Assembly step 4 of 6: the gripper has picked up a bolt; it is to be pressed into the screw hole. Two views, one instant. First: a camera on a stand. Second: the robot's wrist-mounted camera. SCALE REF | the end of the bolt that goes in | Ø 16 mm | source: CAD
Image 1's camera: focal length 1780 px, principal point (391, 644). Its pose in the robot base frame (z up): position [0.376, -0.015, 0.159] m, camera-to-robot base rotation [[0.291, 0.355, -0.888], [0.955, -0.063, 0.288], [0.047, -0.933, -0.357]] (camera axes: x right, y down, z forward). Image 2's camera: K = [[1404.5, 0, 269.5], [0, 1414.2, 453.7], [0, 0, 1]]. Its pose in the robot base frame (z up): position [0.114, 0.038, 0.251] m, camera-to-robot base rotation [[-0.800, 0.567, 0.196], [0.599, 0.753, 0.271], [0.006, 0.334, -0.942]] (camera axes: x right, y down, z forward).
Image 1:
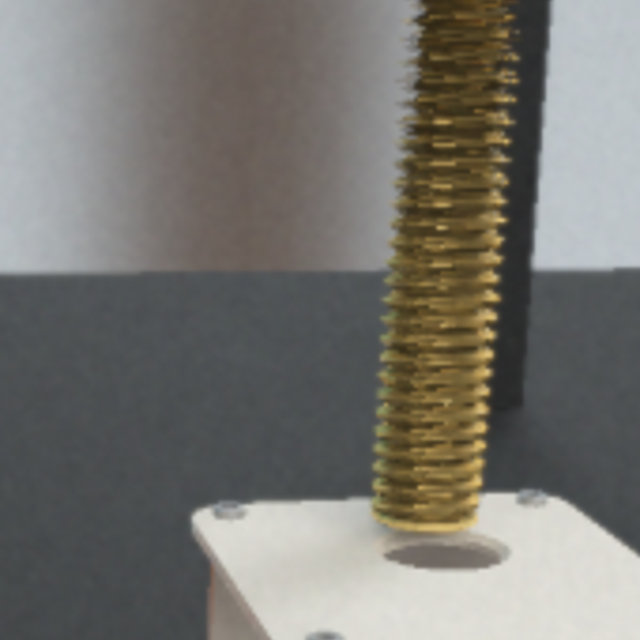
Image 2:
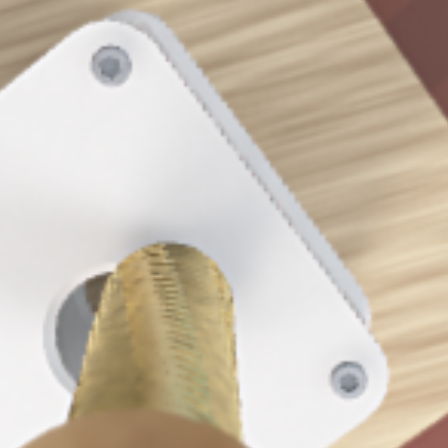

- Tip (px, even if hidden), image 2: (168, 305)
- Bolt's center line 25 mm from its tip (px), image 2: (162, 364)
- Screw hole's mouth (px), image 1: (441, 548)
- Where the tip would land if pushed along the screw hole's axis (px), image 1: (423, 532)

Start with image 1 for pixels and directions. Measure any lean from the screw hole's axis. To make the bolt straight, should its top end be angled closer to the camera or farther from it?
It should be angled closer to the camera.

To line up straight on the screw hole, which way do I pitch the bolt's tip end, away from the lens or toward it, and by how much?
Away from the lens, 2°

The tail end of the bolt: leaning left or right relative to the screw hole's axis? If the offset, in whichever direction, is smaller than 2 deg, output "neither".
neither
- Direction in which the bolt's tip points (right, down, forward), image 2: [-0.04, -0.34, 0.94]
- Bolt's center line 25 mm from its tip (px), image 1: (437, 342)
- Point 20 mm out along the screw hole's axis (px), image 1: (450, 406)
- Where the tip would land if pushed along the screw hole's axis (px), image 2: (169, 301)
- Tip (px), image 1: (424, 518)
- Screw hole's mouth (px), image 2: (120, 339)

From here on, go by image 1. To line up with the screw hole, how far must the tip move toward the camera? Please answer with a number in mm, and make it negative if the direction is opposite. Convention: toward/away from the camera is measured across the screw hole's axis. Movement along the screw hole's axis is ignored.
7.3

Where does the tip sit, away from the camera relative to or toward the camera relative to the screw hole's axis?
Away
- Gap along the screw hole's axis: 2.0 mm

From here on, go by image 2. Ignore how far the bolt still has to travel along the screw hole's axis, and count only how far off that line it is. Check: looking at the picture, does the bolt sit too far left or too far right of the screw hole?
Too far right
